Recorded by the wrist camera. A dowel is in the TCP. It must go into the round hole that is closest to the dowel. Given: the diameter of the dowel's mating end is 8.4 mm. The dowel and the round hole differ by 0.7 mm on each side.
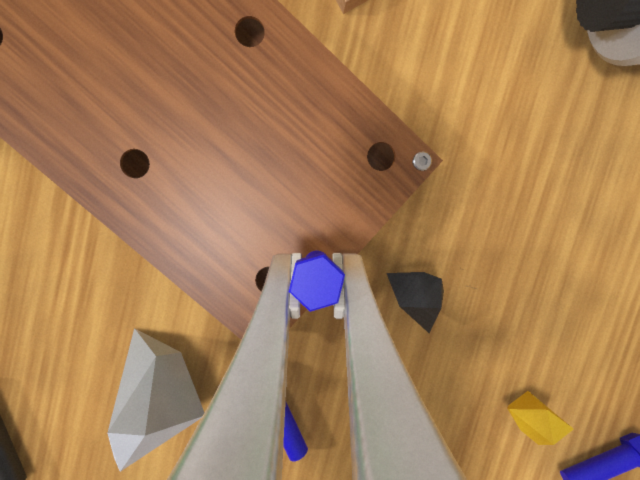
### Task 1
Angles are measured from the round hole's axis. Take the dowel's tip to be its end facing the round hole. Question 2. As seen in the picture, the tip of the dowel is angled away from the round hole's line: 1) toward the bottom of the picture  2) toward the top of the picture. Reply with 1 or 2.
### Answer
1

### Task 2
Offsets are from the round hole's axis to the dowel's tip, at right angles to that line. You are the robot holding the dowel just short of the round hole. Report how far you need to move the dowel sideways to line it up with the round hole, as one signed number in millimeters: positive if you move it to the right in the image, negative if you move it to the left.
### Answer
-16.6 mm

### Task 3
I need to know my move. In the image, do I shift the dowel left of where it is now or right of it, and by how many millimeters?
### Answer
Left of it, 16.6 mm

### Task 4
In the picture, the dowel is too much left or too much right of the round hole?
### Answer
Too much right

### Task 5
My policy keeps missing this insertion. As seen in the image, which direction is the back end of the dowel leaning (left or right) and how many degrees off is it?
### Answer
Left, 3 degrees

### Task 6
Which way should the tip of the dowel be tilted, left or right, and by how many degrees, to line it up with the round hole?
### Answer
Left, 3 degrees

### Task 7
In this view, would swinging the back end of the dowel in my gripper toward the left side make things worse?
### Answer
Yes

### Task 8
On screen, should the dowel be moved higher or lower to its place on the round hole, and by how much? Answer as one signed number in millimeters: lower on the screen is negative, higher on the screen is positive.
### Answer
-7.2 mm

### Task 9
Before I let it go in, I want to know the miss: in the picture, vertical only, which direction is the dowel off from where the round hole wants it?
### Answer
Up
